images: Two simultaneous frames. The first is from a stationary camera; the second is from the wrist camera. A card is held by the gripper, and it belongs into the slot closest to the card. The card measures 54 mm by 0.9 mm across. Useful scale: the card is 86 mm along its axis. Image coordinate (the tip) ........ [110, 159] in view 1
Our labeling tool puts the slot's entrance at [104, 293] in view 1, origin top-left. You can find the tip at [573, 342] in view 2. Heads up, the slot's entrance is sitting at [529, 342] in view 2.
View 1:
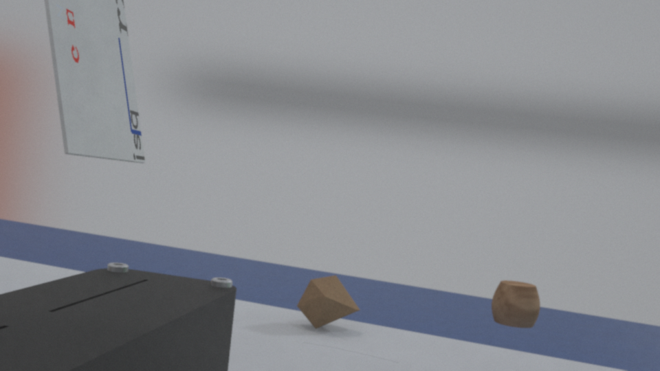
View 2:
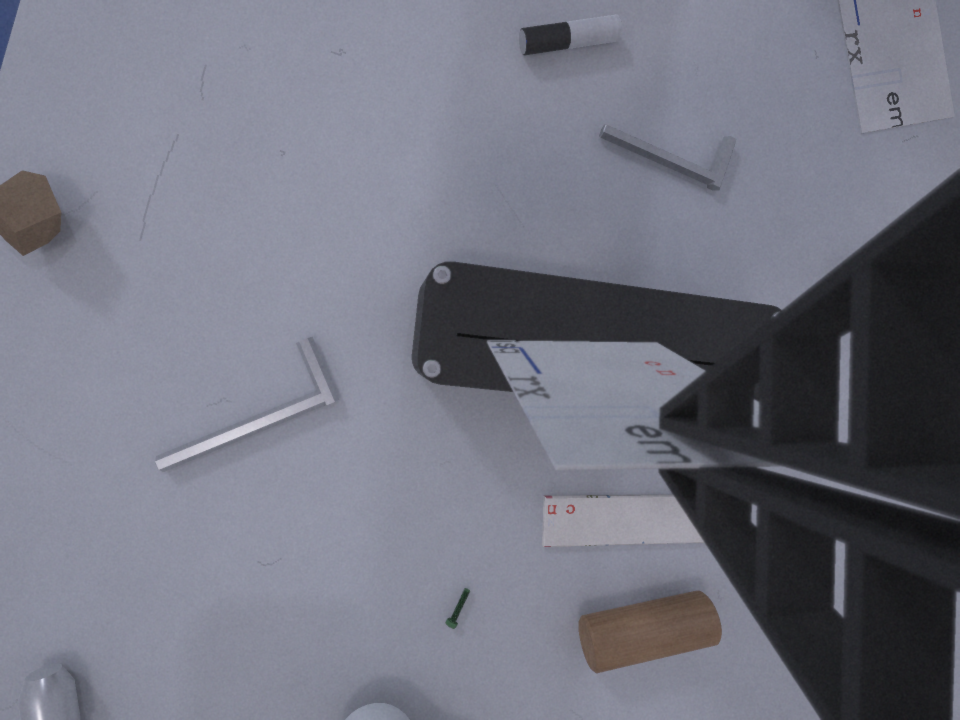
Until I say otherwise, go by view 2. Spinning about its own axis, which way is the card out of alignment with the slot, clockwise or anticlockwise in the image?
It's out anticlockwise.
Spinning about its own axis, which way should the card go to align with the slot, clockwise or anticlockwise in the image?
It should go clockwise.
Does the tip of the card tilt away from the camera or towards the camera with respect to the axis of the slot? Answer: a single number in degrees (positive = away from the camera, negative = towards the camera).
+3
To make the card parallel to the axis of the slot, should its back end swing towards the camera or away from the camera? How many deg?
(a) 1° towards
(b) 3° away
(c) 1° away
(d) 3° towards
b
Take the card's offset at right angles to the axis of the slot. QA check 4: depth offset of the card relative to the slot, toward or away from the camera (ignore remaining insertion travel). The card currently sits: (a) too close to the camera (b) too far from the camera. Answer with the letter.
b
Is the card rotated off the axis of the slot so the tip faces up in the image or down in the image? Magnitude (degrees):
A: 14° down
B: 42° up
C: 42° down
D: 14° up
D
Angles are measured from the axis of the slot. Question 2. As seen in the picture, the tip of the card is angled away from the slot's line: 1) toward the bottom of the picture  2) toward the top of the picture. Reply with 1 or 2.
2
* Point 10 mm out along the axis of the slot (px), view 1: [108, 256]
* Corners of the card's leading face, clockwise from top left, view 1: [67, 154], [71, 153], [143, 162], [140, 163]
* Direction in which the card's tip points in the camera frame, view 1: [0.14, 0.99, -0.02]
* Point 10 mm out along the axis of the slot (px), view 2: [536, 342]
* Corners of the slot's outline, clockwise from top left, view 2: [459, 333], [596, 349], [596, 352], [459, 336]
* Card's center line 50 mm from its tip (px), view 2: [633, 395]
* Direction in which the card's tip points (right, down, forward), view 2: [-0.12, -0.27, 0.96]
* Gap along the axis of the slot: 35.6 mm
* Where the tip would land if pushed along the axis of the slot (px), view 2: [542, 343]
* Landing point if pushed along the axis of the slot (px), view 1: [96, 296]
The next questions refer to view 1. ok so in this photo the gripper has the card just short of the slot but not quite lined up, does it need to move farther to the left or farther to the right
farther to the right
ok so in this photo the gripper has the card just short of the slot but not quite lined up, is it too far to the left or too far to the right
too far to the left
